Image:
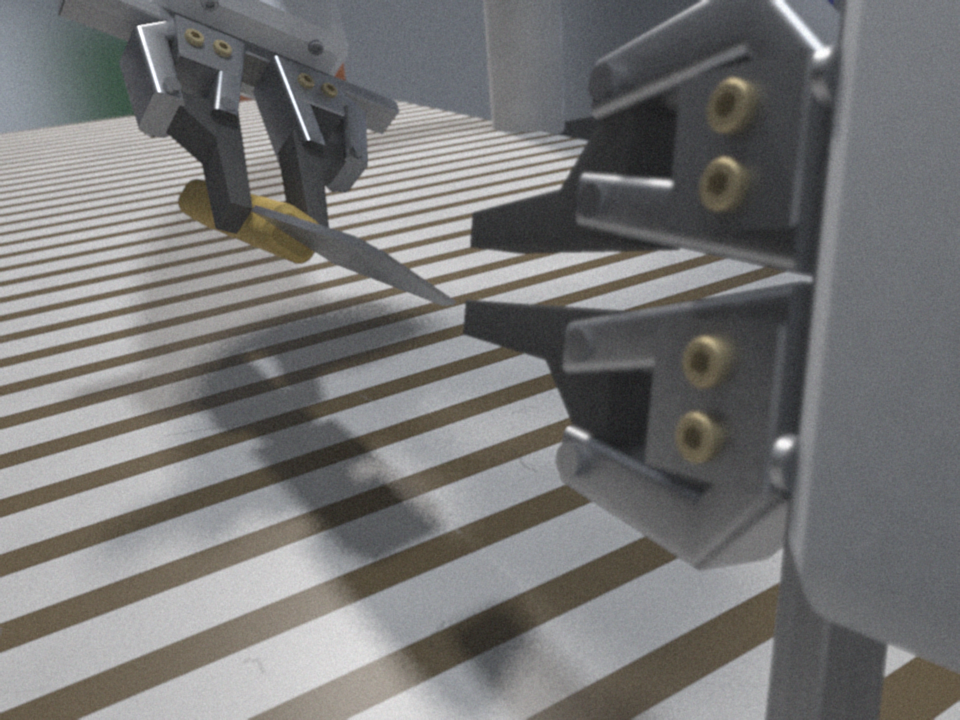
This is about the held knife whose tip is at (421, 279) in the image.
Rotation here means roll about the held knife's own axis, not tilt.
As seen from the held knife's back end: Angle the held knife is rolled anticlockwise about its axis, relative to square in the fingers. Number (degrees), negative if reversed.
17

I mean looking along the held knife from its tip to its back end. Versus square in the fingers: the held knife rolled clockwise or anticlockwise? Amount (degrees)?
Clockwise, 17°

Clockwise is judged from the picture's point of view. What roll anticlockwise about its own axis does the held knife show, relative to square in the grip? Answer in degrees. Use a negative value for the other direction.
-17

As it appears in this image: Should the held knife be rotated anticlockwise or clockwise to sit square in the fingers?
Anticlockwise
